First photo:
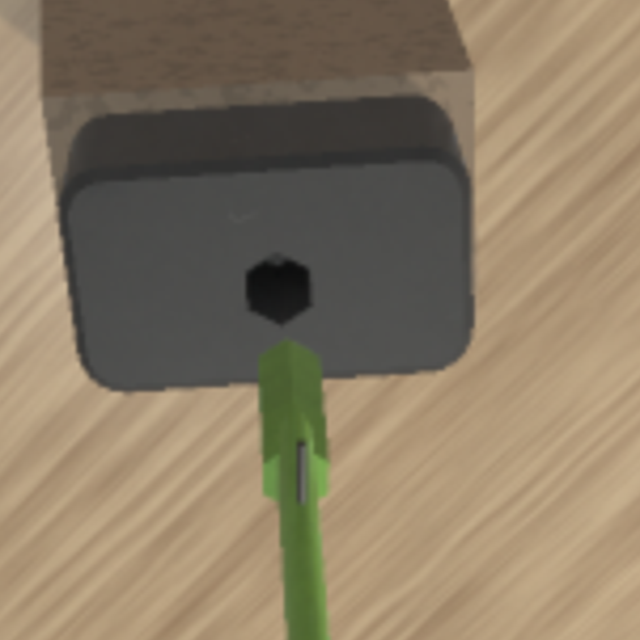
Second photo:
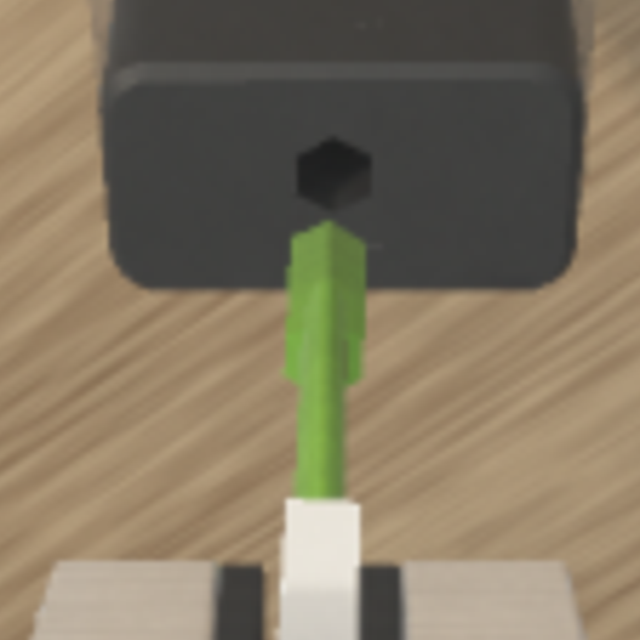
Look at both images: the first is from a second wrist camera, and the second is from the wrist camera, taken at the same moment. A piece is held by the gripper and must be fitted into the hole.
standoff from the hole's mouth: 12 mm
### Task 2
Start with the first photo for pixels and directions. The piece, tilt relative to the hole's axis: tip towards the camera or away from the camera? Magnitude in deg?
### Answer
9° towards
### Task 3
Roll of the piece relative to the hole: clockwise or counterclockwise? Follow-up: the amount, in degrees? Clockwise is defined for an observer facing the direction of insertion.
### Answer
4° clockwise
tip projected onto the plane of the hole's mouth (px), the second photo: [328, 157]
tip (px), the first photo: [287, 353]
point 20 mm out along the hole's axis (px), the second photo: [332, 319]
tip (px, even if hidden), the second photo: [327, 242]
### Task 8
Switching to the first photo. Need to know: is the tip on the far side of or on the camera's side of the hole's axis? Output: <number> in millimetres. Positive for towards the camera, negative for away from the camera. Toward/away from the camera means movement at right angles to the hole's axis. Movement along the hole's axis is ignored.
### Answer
-2
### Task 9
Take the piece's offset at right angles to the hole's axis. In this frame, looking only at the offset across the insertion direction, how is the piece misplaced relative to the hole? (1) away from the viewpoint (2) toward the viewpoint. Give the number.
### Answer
1
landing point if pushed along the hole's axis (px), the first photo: [284, 306]
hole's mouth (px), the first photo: [278, 289]
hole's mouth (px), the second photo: [334, 175]
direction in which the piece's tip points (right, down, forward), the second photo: [0.00, -0.58, 0.82]
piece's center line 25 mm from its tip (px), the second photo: [322, 391]
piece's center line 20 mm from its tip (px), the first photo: [296, 480]
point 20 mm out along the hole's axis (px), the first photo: [283, 370]
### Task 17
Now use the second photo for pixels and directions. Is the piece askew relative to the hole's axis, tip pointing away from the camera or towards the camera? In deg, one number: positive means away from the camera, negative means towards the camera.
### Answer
9
